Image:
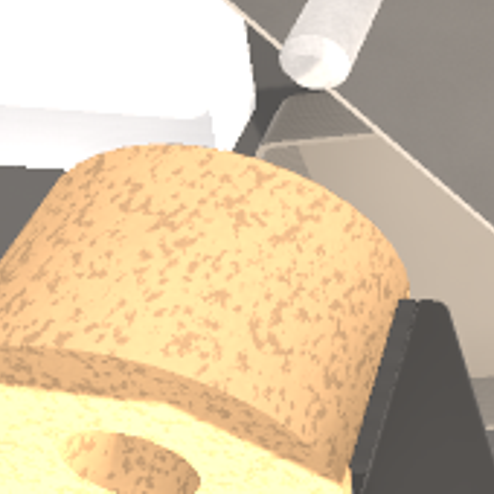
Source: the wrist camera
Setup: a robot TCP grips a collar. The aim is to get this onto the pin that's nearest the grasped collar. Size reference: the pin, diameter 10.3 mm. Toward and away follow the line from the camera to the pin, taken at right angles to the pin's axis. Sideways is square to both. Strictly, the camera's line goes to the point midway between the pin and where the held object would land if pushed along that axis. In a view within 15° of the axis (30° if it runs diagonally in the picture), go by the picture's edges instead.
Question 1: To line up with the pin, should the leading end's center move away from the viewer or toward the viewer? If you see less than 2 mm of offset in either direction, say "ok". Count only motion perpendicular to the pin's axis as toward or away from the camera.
ok
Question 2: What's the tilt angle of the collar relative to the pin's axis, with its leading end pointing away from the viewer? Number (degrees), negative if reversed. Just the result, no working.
-6
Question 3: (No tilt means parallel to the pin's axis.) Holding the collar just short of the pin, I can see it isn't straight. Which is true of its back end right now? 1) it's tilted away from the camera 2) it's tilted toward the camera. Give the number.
1
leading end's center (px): [231, 263]
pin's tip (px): [309, 71]
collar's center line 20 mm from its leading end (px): [134, 456]
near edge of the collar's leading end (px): [281, 165]
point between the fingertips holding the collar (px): [208, 296]
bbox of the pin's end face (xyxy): [288, 54, 331, 88]
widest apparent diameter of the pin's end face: 44 px
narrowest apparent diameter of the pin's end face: 32 px
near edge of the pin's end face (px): [317, 57]
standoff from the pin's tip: 31.6 mm
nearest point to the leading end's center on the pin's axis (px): [211, 264]
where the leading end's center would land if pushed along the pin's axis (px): [325, 70]
